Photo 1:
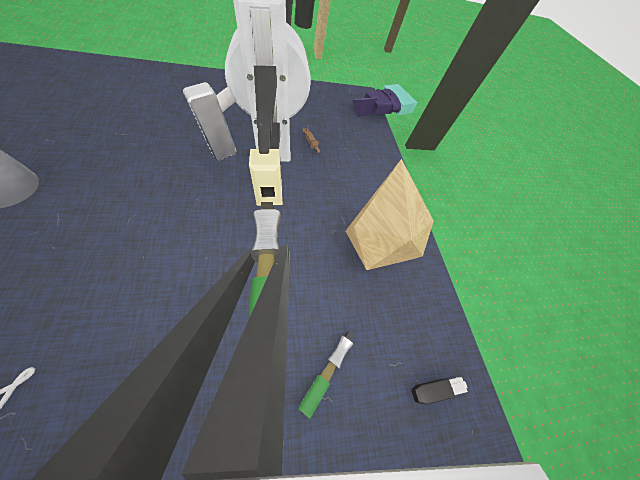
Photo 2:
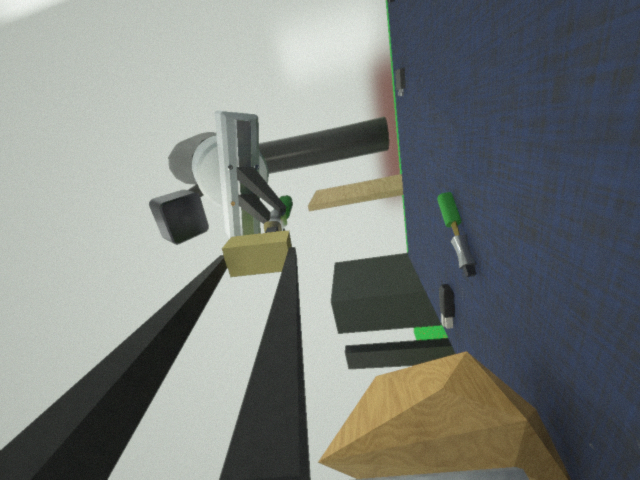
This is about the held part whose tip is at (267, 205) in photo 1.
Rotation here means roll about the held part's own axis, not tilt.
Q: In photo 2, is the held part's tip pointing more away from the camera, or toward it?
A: Toward

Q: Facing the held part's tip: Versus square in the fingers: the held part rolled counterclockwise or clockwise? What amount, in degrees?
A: Counterclockwise, 12 degrees

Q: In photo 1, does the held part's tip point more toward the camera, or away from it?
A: Away
